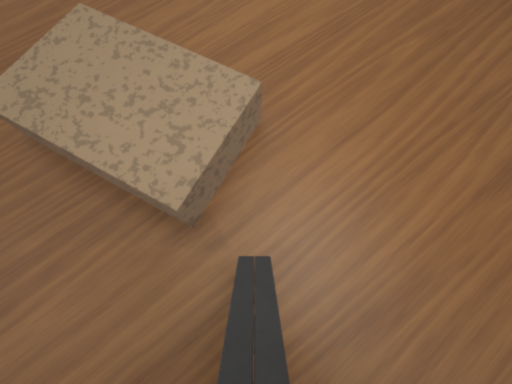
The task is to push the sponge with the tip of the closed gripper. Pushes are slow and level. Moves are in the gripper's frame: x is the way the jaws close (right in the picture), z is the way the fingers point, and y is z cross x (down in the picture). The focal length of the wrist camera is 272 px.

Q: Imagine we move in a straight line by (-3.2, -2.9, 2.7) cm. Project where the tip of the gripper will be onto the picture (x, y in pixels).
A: (181, 172)

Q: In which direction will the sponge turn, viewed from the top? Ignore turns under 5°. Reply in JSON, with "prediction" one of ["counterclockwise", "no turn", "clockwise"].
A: {"prediction": "no turn"}
